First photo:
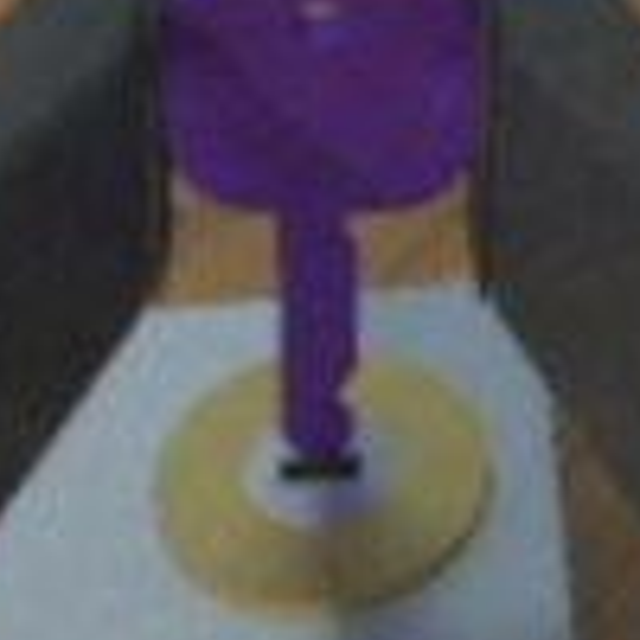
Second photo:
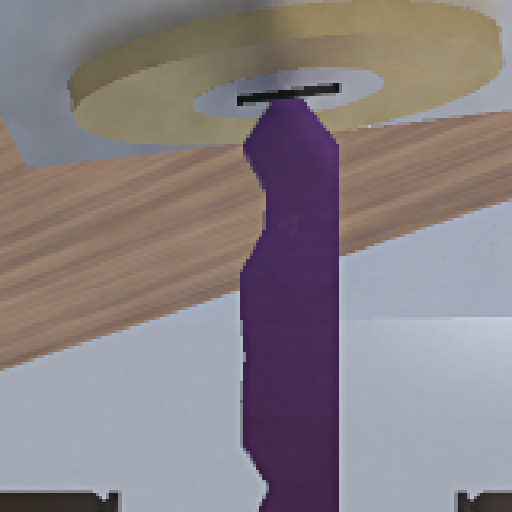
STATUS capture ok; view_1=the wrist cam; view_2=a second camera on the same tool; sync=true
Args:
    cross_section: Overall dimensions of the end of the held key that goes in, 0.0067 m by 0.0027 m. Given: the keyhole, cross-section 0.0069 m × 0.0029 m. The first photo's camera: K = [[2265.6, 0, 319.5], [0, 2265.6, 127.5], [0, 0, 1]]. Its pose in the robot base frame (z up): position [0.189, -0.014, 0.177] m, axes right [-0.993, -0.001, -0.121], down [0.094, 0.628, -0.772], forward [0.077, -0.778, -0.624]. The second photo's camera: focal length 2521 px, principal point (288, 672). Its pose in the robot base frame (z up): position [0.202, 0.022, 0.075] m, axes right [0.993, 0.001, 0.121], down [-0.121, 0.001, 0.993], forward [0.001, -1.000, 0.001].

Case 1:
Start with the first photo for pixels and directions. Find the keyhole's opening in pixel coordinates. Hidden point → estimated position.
(319, 468)

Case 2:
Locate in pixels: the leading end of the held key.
(319, 451)

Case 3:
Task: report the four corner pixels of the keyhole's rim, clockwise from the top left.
(278, 459), (360, 452), (360, 478), (278, 485)

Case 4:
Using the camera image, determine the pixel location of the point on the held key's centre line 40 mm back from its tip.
(319, 76)

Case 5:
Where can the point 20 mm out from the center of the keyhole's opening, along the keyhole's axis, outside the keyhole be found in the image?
(288, 294)

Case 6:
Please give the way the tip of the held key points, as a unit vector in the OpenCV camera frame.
[0.00, 0.77, 0.64]

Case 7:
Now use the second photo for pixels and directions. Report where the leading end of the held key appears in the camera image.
(288, 103)

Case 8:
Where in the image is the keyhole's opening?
(288, 93)

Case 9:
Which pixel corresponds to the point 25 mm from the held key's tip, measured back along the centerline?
(288, 481)

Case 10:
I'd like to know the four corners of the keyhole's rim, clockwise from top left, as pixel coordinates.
(236, 94), (341, 81), (340, 92), (236, 104)

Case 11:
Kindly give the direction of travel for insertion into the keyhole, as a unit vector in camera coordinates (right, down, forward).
[-0.12, -0.99, 0.00]

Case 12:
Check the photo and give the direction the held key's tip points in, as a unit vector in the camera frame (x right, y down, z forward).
[0.00, -1.00, 0.01]

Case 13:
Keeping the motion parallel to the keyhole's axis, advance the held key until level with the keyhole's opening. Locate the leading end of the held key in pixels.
(287, 99)

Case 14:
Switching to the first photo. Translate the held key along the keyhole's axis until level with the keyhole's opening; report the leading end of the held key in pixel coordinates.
(320, 453)

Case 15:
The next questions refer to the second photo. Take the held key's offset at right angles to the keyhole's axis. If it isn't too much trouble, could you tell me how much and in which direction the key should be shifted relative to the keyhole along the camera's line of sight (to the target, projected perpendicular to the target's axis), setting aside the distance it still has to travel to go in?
2 mm toward the camera

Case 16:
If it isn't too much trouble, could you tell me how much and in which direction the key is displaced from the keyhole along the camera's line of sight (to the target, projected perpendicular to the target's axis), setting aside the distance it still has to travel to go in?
2 mm away from the camera

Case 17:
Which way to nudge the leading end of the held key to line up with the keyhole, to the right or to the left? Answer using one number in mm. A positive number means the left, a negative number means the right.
0

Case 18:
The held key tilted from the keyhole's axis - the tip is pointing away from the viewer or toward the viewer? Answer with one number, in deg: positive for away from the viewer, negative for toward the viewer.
1

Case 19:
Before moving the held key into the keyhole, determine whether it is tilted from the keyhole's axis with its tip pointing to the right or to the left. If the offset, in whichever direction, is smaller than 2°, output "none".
right
